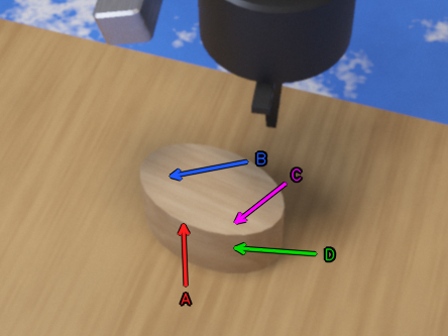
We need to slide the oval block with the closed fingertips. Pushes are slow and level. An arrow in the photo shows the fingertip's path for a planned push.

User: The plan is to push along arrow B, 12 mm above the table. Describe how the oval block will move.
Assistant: It slides, and turns counterclockwise by about 10° (seen from above).
